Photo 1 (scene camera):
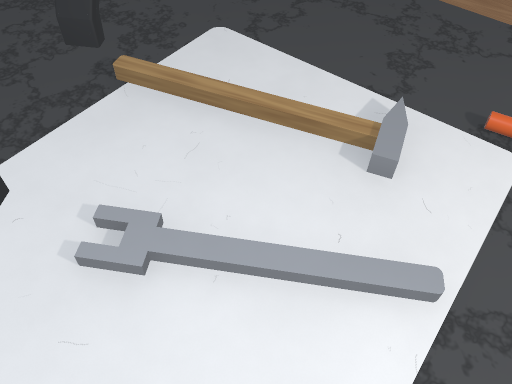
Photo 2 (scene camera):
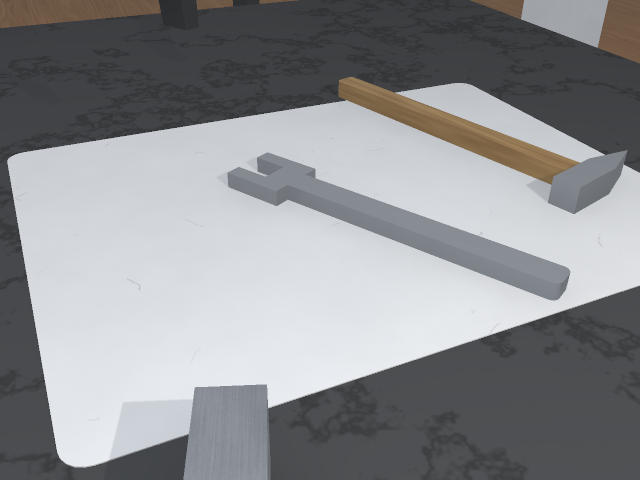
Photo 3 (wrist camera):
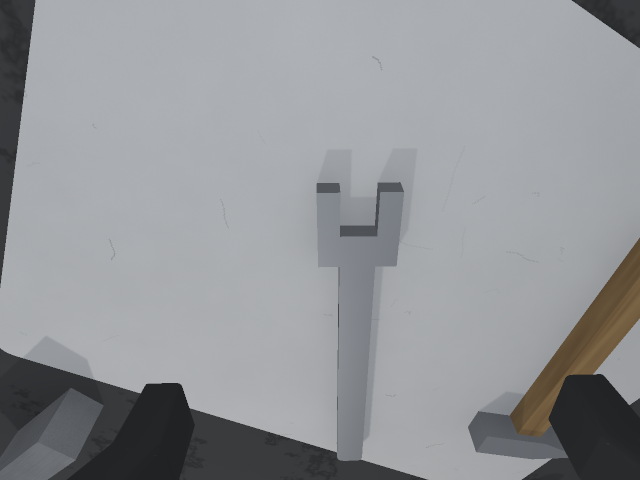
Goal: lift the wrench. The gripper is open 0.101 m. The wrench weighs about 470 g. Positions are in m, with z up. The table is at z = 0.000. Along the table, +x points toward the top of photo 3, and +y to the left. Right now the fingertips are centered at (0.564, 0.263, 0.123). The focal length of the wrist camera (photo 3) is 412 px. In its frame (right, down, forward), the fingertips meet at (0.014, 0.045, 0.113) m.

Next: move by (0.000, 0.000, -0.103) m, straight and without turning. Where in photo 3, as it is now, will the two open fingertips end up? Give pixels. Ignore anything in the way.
(246, 222) and (454, 216)

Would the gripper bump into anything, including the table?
No
